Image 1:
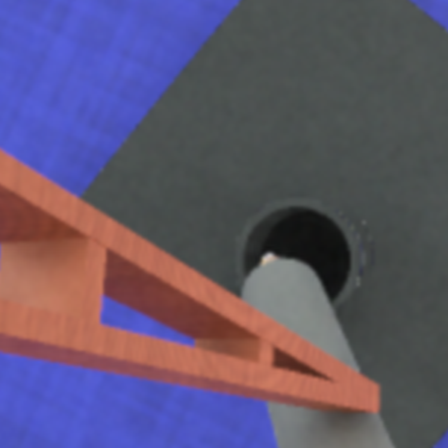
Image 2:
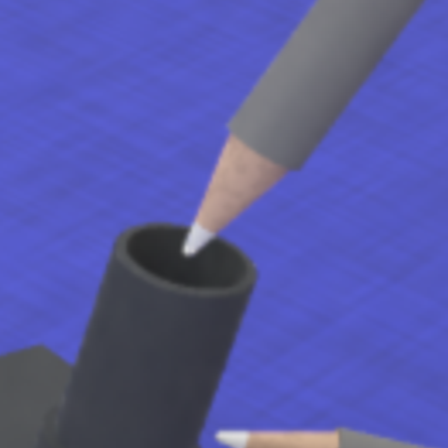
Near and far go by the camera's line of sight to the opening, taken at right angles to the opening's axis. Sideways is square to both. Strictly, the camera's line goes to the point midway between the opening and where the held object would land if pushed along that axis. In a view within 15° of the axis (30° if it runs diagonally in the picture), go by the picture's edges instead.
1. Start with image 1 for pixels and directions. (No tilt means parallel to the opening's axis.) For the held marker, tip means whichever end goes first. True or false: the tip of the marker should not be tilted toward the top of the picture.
True

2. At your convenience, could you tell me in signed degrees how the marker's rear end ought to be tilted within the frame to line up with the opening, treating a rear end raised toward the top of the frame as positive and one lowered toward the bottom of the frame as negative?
+17°

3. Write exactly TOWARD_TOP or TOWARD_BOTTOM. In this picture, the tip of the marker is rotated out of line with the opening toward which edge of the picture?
TOWARD_TOP

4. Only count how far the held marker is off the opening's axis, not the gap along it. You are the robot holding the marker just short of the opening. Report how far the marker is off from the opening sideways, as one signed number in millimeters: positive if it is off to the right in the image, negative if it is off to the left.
-5 mm

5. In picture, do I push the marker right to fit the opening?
Yes

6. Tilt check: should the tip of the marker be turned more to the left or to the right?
right

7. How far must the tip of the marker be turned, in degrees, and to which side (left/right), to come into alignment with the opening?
11 degrees, right
